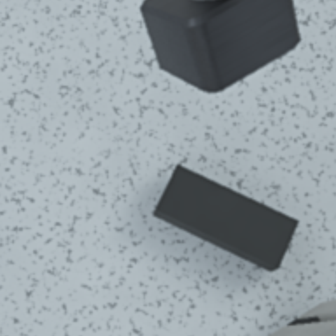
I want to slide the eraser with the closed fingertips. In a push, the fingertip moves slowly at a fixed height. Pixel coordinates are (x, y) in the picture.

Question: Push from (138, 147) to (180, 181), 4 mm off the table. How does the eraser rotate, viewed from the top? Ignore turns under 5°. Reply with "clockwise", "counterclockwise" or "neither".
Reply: neither
